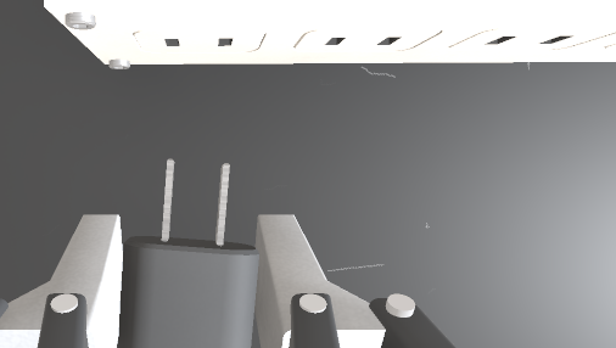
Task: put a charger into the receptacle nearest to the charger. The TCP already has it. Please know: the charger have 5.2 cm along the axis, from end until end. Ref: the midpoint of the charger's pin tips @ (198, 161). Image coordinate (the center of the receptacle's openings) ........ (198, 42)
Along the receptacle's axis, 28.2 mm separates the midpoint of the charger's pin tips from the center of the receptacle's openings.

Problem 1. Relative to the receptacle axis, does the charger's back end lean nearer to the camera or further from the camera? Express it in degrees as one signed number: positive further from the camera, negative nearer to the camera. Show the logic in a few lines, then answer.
If it were straight, the charger would be seen about 90° from end-on
It's seen about 87° from end-on
Its back end leans 90 - 87 = 3° nearer to the camera, so its tip points further from the camera
Final answer: -3
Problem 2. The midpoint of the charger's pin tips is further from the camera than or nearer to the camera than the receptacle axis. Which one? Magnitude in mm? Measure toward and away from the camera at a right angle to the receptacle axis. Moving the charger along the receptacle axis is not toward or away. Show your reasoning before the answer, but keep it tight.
Tip at (198, 161), receptacle at (198, 42)
Gap along the axis ≈ 28.2 mm
Pushed straight in, it lands at (198, 32)
Its miss has a component of 9.4 px nearer to the camera
Scale that way ≈ 1.02 px/mm
Offset = 9.4 / 1.02 = 9.2 mm
Final answer: Nearer, 9.2 mm
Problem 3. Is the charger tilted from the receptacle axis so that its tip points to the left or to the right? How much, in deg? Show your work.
Tip at (198, 161)
30 mm back along its center line: (188, 288)
If it were straight, that would be at (197, 287)
The difference has a component of 9.3 px to the left
At about 4.17 px/mm, that's 9.3 / 4.17 = 2.2 mm
Its back end leans asin(2.2 / 30) = 4° that way, so its tip points to the right
Final answer: Right, 4°
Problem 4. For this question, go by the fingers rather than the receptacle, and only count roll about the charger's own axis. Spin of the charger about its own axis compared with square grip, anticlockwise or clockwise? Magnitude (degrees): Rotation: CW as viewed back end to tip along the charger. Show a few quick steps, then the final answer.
Across its tip, its midline runs from (167, 159) to (228, 164)
Square in the fingers, that would run from (167, 159) to (228, 164)
So it's rolled about 0°
Final answer: 0°
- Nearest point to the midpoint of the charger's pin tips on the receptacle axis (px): (198, 161)
